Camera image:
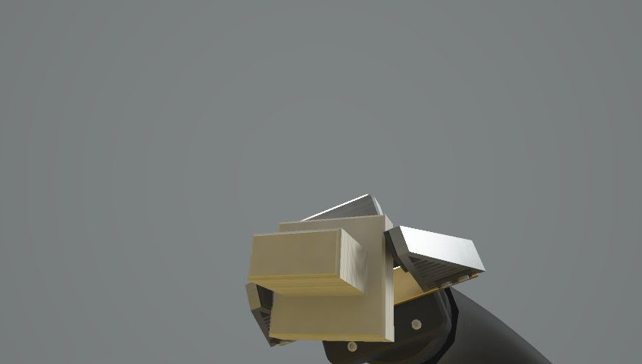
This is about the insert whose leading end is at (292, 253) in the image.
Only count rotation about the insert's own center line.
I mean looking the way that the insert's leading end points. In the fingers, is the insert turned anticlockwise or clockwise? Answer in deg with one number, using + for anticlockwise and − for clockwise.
19

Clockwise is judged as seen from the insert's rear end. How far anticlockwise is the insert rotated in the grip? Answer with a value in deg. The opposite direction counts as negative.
19

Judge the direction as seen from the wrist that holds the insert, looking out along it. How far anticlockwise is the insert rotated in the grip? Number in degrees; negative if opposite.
19

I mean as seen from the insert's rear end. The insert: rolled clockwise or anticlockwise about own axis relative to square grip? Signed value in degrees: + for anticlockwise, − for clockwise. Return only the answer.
19
